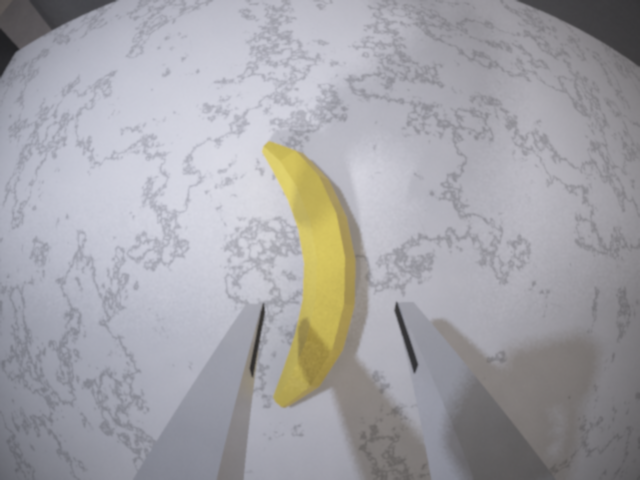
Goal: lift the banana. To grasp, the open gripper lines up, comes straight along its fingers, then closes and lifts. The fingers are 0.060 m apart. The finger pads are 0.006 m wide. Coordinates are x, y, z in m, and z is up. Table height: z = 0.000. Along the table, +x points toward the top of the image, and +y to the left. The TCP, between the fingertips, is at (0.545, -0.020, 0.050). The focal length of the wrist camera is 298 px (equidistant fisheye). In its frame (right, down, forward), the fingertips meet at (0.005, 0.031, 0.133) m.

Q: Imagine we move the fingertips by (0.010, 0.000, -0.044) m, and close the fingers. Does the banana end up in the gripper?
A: Yes

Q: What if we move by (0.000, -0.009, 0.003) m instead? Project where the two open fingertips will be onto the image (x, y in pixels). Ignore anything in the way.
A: (282, 307) and (414, 304)

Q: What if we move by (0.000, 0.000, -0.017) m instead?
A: (270, 307) and (386, 306)

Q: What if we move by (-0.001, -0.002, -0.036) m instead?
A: (278, 309) and (382, 307)

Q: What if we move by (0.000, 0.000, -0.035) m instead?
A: (275, 307) and (379, 306)

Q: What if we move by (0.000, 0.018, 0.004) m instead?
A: (224, 306) and (357, 307)

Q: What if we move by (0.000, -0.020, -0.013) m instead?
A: (308, 308) and (424, 304)
